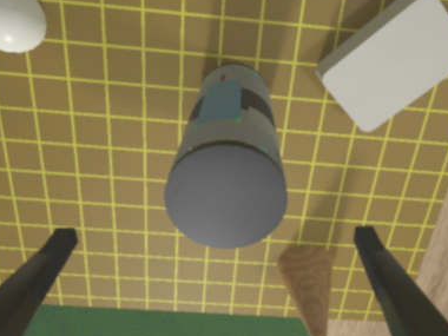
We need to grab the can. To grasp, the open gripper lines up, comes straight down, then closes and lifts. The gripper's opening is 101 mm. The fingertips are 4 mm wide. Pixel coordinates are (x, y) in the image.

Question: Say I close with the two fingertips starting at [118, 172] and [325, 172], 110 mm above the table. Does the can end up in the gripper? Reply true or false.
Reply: true
